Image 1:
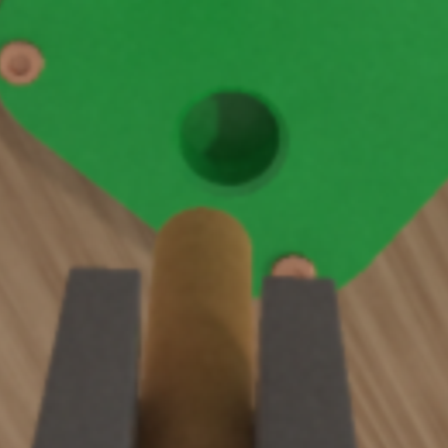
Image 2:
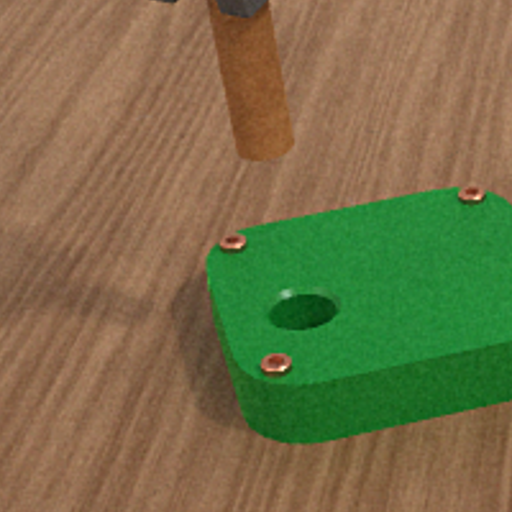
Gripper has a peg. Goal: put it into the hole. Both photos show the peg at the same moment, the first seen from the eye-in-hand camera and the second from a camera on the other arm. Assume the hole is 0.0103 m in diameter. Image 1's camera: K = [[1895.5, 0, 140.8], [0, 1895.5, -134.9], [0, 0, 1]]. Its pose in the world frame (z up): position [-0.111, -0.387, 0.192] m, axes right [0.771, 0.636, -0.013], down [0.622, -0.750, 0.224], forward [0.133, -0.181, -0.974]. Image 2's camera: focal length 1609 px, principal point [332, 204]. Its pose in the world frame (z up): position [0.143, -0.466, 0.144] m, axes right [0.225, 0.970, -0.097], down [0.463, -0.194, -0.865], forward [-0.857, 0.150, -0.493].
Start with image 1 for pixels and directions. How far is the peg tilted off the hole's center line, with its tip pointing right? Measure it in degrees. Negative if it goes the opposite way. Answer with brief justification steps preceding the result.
Tip at [202, 252]
30 mm back along its center line: [195, 440]
If it were straight, that would be at [210, 427]
The difference has a component of 15.8 px left
At about 13.79 px/mm, that's 15.8 / 13.79 = 1.1 mm
Its rear end leans asin(1.1 / 30) = 2° that way, so its tip points right
Answer: 2
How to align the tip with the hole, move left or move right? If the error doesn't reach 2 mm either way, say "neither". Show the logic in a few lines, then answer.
Tip at [202, 252], hole at [229, 142]
Gap along the axis ≈ 26.9 mm
Pushed straight in, it lands at [197, 140]
Its miss has a component of 31.9 px left
Scale that way ≈ 9.83 px/mm
Offset = 31.9 / 9.83 = 3.2 mm
Answer: right
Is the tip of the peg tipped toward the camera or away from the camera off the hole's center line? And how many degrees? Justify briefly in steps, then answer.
If it were straight, the peg would be seen about 24° from end-on
It's seen about 27° from end-on
Its rear end leans 27 - 24 = 3° away from the camera, so its tip points toward the camera
Answer: toward, 3°
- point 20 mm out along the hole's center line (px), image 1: [236, 222]
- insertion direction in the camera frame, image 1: [0.01, -0.22, 0.97]
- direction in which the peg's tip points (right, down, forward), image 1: [0.05, -0.26, 0.96]
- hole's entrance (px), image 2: [302, 307]
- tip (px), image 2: [265, 146]
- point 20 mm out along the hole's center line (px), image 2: [287, 193]
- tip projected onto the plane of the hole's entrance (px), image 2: [286, 301]
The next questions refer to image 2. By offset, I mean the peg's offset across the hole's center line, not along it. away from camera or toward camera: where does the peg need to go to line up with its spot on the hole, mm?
toward camera, 2.4 mm
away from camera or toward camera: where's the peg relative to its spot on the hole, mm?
away from camera, 2.4 mm
